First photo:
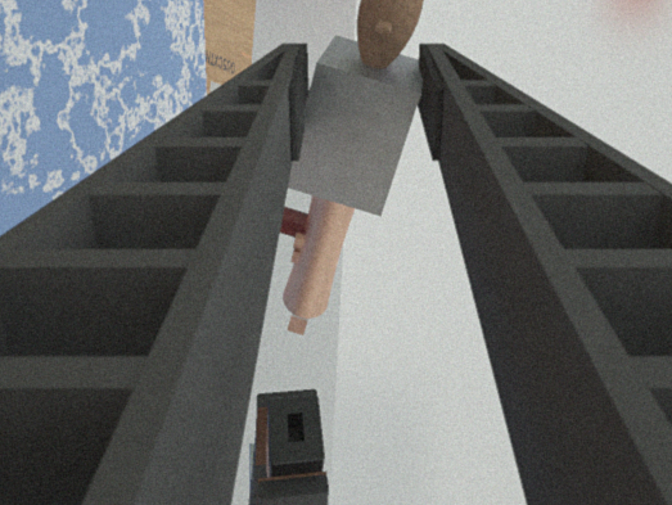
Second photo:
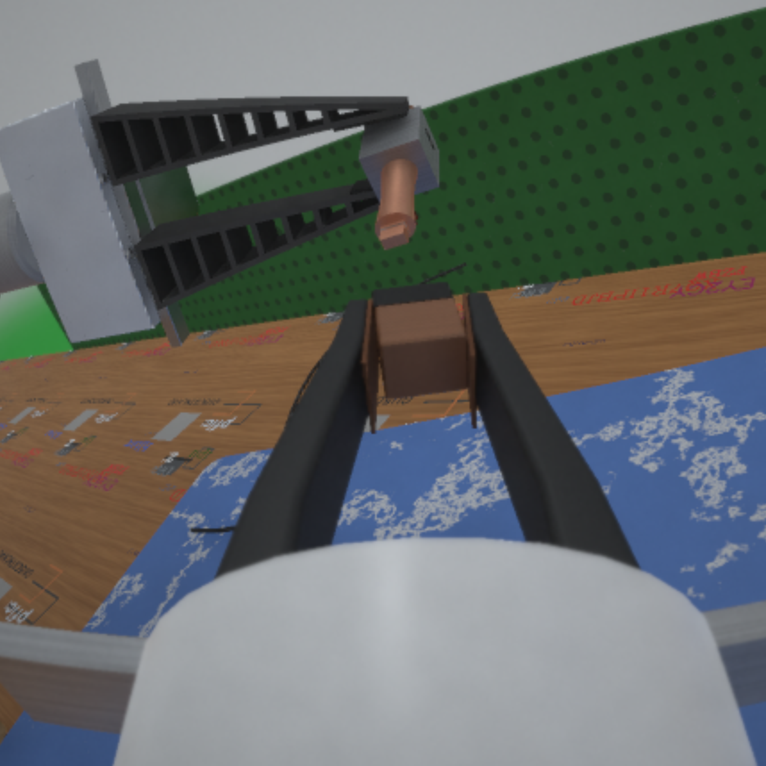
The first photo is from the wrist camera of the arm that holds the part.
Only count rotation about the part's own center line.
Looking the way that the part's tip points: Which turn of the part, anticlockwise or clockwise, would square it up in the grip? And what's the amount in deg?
8° anticlockwise
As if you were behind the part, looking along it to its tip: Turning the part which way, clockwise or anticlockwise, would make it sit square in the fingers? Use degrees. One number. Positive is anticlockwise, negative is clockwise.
8
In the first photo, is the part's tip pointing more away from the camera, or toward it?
away
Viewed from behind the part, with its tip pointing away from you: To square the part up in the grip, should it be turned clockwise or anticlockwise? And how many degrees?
8° anticlockwise
